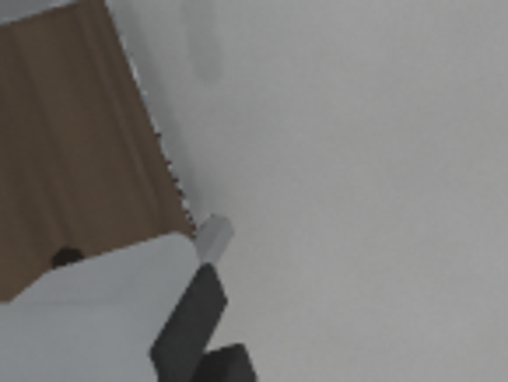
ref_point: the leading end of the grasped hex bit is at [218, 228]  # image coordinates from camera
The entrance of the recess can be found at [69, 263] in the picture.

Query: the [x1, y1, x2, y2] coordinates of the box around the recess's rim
[50, 246, 87, 280]
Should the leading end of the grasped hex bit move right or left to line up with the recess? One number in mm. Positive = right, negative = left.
-22
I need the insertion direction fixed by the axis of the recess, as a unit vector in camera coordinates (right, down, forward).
[0.00, -0.24, 0.97]
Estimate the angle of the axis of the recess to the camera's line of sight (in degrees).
24°
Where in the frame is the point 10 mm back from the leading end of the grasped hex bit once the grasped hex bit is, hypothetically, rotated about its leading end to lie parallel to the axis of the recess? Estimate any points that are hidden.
[205, 248]
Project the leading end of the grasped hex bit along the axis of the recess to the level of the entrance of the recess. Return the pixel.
[218, 228]
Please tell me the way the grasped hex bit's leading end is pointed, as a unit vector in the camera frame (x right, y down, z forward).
[0.00, -0.25, 0.97]
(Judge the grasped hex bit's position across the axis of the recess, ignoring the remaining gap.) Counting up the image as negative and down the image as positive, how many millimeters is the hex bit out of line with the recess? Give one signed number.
-5 mm
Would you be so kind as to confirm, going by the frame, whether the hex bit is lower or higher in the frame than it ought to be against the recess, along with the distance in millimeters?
Higher, 5 mm
